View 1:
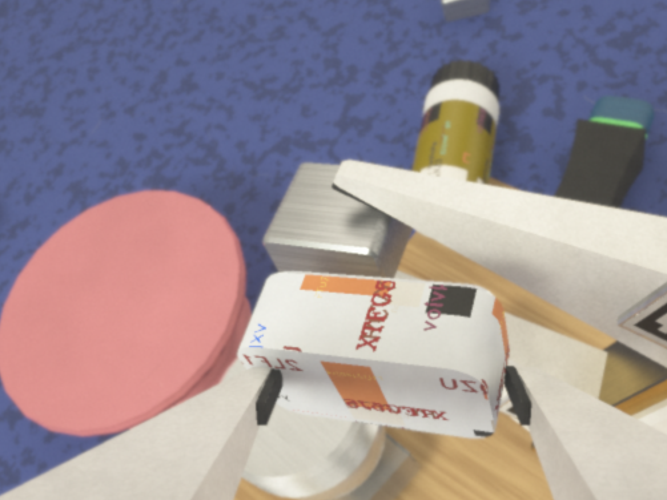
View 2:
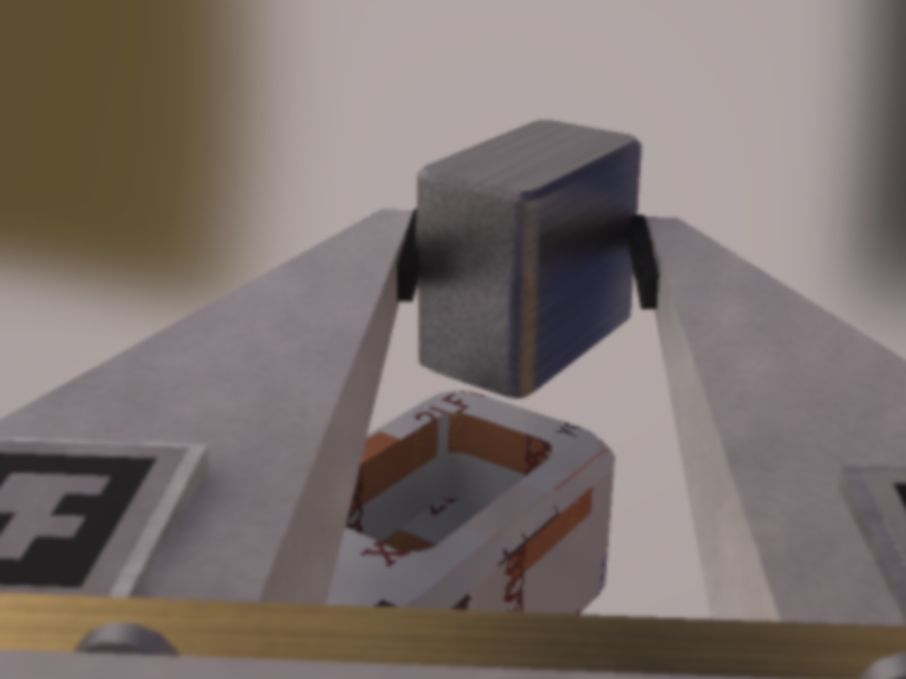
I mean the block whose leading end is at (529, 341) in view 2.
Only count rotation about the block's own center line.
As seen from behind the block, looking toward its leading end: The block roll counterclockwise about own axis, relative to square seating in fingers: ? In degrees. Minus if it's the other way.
-31.0
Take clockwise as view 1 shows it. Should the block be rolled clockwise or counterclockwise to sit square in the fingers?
clockwise
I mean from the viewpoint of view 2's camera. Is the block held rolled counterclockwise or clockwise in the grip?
clockwise
